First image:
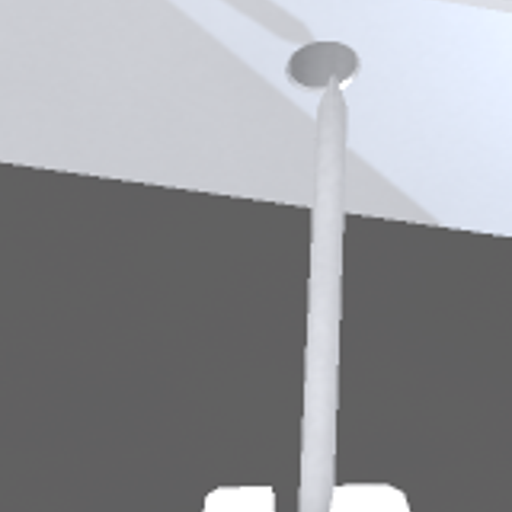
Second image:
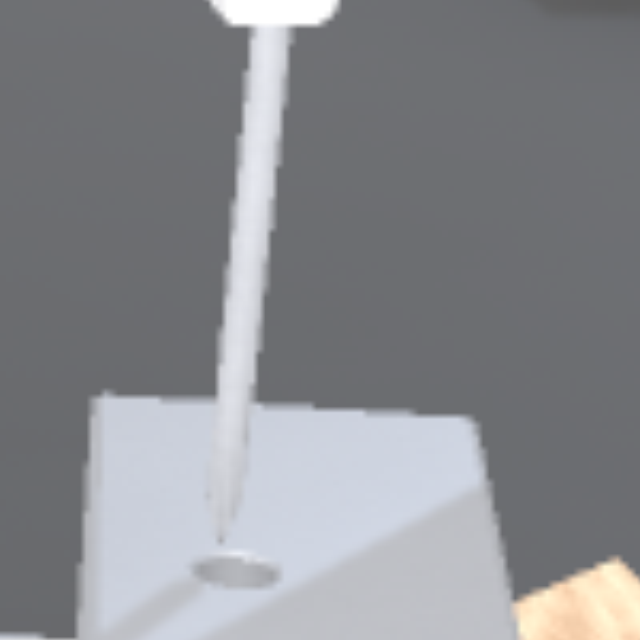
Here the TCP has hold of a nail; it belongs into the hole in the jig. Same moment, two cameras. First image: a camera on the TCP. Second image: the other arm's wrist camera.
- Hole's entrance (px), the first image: (323, 67)
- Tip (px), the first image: (333, 75)
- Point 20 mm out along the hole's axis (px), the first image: (340, 278)
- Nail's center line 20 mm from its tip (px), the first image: (325, 287)
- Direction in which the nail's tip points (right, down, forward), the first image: [0.08, -0.88, 0.47]
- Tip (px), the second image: (219, 542)
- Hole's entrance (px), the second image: (236, 570)
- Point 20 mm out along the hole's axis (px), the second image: (259, 287)
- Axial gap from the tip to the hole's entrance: 2 mm
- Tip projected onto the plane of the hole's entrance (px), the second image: (217, 566)
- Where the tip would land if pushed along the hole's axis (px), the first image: (332, 58)

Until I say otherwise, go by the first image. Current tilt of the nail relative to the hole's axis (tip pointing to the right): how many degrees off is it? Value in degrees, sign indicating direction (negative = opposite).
5

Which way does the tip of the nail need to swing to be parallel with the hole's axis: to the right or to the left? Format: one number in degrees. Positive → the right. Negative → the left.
-5

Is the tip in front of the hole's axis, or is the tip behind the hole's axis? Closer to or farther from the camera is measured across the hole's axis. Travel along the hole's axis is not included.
In front

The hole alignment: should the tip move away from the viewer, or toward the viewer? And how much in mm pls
1 mm away

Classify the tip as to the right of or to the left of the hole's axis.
Right

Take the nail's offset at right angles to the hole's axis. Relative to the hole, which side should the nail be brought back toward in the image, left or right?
Left

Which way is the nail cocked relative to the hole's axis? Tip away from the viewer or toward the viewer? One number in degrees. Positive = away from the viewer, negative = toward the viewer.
1

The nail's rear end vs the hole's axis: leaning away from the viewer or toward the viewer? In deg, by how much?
1° toward

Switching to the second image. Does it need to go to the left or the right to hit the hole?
right

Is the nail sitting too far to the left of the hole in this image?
Yes
